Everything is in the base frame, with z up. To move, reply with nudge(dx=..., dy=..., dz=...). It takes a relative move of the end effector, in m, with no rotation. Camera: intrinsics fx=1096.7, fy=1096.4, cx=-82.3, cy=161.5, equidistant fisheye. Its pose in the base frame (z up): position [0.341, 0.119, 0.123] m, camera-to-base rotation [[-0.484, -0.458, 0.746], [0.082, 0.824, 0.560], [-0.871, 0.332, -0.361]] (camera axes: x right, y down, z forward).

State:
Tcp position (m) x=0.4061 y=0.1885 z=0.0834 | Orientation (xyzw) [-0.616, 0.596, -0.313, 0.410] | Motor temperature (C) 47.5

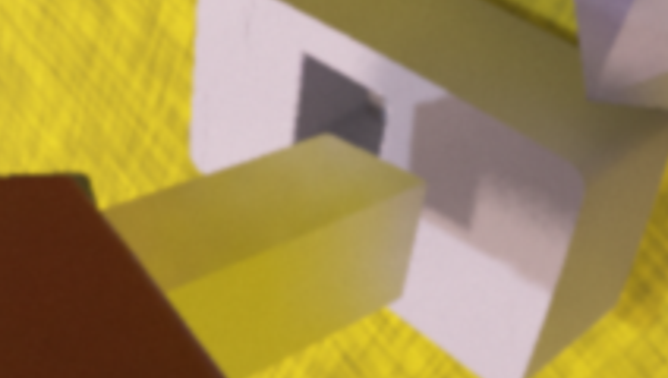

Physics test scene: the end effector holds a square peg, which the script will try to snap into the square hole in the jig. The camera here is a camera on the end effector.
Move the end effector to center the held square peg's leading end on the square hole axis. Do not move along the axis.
nudge(dx=0.0165, dy=0.0014, dz=0.0000)
